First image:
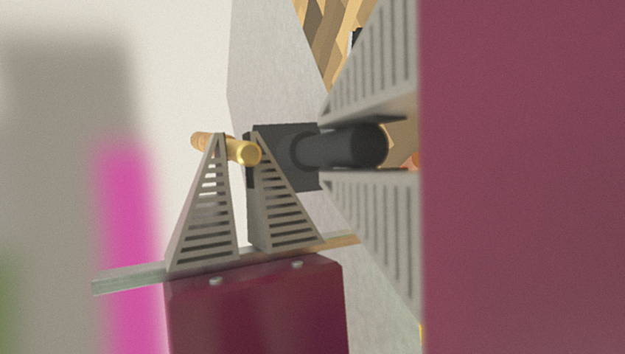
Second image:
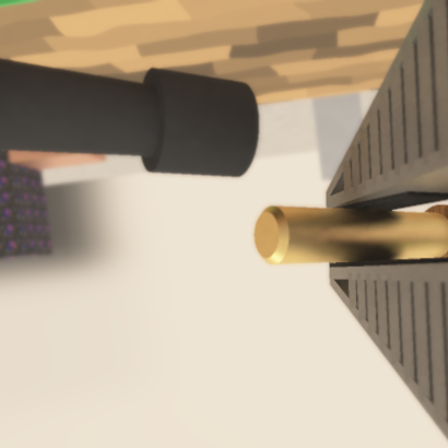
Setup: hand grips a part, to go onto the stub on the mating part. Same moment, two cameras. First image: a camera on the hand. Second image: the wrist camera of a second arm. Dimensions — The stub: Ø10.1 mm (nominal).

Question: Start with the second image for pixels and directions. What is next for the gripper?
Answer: Swing the part's rear end 6 degrees toward the camera, pivoting on its leading end. Shift the part 17 mm down in the image and 3 mm toward the camera. Then push it straight on.

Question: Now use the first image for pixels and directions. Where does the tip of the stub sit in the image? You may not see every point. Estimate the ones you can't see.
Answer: (250, 154)

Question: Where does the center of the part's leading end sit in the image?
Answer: (293, 153)

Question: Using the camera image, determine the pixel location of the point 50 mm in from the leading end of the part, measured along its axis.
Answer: (360, 146)

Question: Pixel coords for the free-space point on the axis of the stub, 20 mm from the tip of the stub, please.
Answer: (265, 158)

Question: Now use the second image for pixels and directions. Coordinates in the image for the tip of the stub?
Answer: (265, 235)

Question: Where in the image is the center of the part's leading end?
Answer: (239, 130)

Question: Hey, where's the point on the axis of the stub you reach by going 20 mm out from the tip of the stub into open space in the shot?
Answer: (148, 234)

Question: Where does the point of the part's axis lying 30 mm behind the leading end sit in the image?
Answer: (30, 108)

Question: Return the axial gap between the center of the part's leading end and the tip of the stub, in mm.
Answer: 4 mm

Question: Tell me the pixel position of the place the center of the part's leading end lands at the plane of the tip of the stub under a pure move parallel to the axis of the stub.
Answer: (262, 133)

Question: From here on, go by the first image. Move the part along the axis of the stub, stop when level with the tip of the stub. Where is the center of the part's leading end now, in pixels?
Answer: (289, 152)

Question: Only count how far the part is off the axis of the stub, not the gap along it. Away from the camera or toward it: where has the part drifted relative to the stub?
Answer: Away from it
